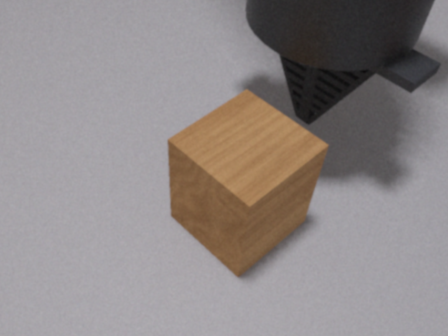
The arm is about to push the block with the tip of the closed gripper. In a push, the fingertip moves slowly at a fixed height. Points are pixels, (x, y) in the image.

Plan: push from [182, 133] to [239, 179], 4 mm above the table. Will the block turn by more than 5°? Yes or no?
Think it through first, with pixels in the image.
In the image, it goes mostly right.
The center of mass is at [242, 184]. Projected to the push's height, it's at [238, 213].
The push's line passes above the center of mass.
Pushing right, above the center of mass, turns it clockwise.
Answer: Yes
